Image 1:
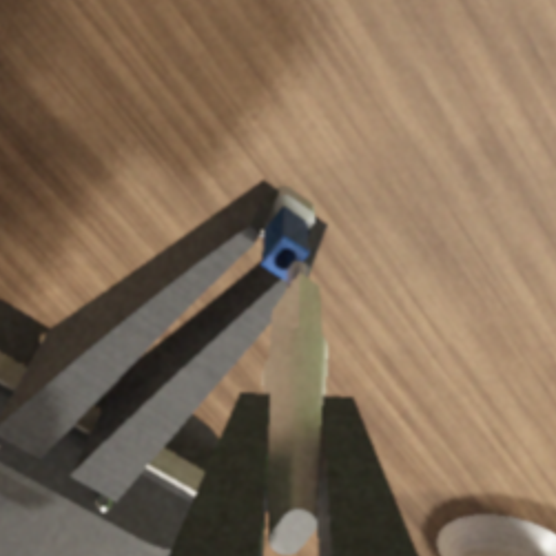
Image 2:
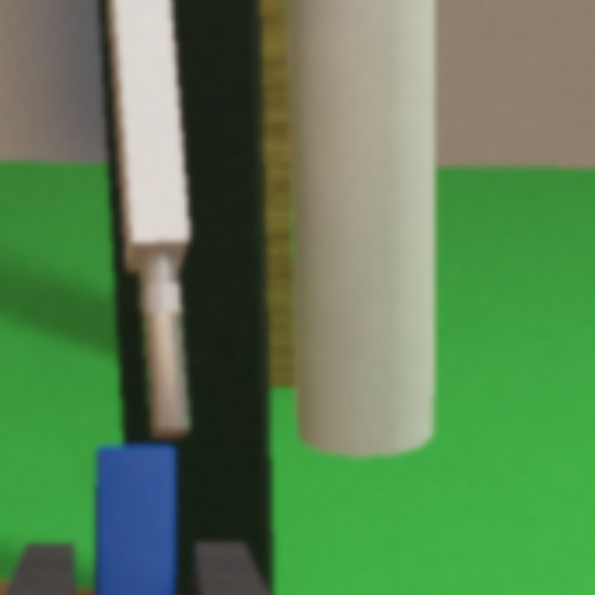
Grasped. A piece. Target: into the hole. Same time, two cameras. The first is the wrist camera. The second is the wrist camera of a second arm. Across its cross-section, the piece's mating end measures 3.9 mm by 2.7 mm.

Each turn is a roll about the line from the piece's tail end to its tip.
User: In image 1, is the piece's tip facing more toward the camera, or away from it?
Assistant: away

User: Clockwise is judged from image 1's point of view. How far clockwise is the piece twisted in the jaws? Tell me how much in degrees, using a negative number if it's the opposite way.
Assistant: 32
